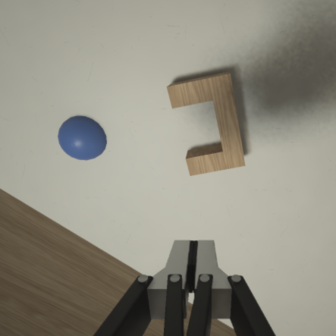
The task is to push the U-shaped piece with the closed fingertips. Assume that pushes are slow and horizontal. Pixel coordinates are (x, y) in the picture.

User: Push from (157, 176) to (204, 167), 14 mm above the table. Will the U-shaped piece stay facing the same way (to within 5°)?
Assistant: No.

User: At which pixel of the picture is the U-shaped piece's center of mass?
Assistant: (214, 124)

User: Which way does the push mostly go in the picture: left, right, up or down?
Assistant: right
